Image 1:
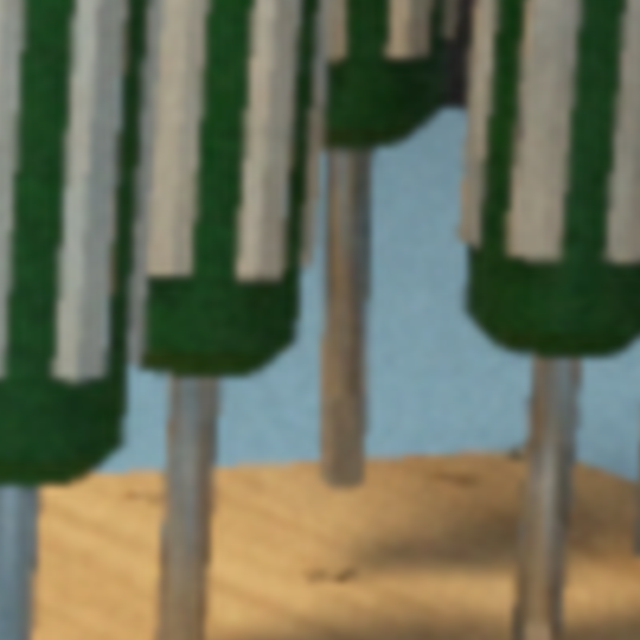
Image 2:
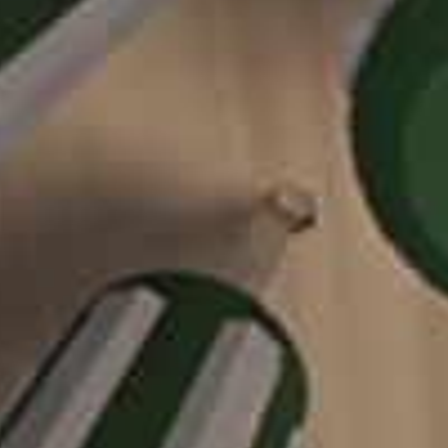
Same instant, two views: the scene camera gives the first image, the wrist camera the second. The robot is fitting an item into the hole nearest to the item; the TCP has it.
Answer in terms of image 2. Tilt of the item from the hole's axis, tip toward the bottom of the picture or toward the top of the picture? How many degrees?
3° down
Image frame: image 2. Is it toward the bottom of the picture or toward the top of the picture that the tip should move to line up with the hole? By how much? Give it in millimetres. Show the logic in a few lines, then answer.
Tip at (263, 233), hole at (287, 211)
Gap along the axis ≈ 9.7 mm
Pushed straight in, it lands at (286, 198)
Its miss has a component of 13.2 px toward the top of the picture
Scale that way ≈ 9.99 px/mm
Offset = 13.2 / 9.99 = 1.3 mm
Final answer: 1.3 mm down
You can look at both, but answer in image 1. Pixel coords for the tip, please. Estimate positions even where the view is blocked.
(341, 485)
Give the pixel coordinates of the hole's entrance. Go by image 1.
(328, 574)
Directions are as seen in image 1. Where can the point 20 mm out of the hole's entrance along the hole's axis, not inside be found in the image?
(342, 383)
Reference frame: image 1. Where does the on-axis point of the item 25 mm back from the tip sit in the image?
(347, 248)
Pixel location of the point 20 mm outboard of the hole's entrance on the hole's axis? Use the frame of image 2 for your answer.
(239, 288)
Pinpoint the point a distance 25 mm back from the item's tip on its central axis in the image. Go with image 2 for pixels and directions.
(218, 322)
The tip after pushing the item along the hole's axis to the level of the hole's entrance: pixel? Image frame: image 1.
(335, 577)
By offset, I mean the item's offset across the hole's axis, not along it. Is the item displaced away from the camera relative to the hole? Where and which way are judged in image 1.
No
